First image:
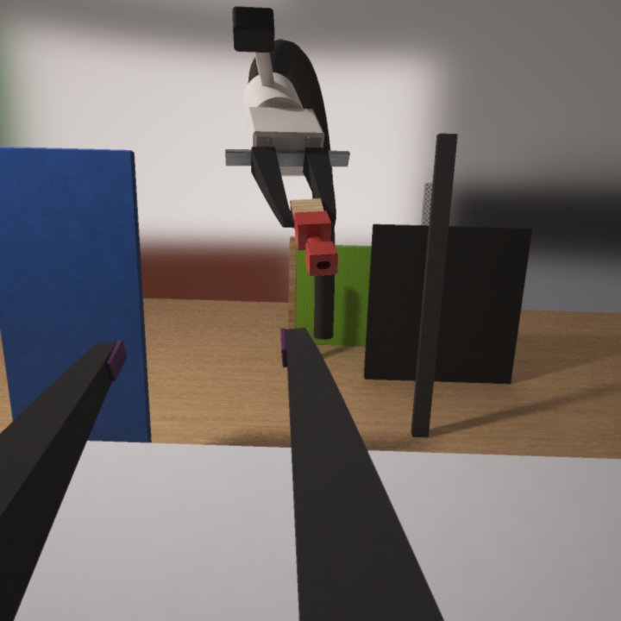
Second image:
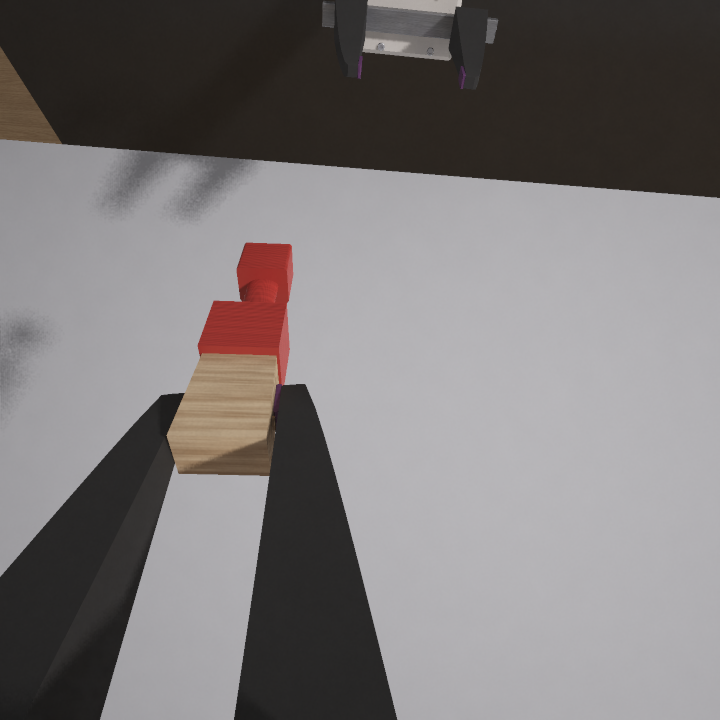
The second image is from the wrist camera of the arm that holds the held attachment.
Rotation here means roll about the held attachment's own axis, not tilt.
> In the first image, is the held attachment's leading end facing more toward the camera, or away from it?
Toward
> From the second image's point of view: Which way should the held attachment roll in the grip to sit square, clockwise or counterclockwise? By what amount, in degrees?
4° counterclockwise
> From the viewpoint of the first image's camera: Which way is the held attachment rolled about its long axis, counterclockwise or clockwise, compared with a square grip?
Counterclockwise
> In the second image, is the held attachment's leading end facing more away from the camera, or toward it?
Away
